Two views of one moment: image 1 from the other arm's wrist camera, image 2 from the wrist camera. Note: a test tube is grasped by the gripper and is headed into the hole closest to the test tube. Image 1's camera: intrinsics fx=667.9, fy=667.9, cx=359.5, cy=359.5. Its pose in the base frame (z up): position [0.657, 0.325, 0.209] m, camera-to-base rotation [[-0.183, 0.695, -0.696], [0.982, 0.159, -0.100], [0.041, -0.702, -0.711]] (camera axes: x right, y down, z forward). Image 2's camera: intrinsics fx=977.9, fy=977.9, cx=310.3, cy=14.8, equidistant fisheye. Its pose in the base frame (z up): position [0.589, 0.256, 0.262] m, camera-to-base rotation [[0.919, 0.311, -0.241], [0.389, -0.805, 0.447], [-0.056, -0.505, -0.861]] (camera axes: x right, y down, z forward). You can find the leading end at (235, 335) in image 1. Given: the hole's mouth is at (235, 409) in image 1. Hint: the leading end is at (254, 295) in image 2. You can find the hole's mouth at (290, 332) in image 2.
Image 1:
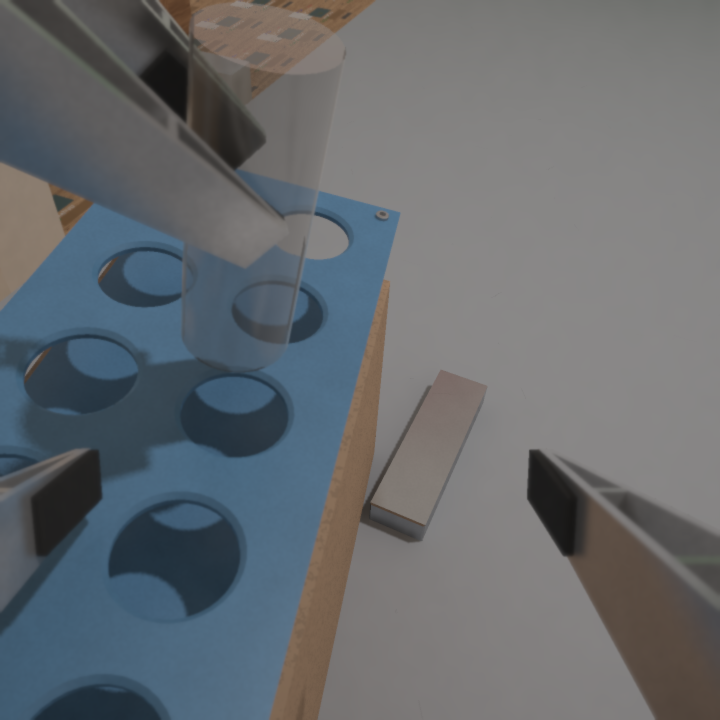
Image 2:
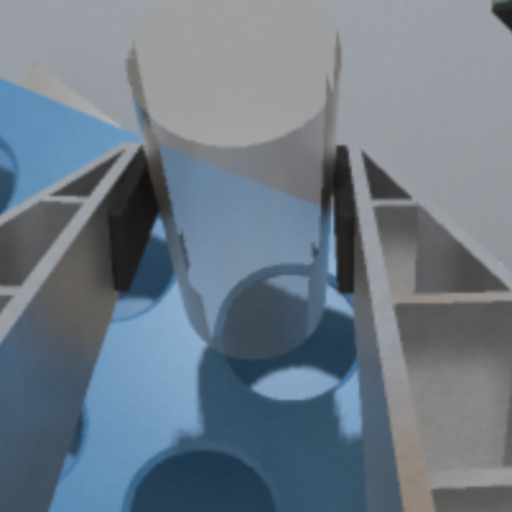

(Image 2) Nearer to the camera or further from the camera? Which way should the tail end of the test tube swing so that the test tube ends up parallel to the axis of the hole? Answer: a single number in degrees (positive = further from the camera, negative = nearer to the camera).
-2
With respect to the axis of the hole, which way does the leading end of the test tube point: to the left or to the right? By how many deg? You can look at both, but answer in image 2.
1° left
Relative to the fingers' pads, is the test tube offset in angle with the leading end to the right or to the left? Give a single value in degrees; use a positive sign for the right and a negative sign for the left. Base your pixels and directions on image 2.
-1
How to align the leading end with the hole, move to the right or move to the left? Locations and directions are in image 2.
Right
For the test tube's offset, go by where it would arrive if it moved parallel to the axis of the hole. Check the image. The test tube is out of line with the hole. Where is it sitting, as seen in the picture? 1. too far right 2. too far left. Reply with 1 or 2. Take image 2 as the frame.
2
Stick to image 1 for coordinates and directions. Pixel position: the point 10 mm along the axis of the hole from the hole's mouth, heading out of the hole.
(237, 381)
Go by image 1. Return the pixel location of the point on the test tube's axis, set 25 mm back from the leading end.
(246, 243)
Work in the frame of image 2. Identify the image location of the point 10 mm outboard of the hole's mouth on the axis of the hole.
(289, 313)
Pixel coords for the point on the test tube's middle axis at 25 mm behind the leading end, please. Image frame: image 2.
(248, 223)
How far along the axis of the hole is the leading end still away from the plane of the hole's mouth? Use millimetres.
18.9 mm
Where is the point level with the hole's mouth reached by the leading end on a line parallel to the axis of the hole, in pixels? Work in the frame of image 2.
(260, 334)
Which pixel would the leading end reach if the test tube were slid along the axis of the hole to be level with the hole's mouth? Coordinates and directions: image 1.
(231, 391)
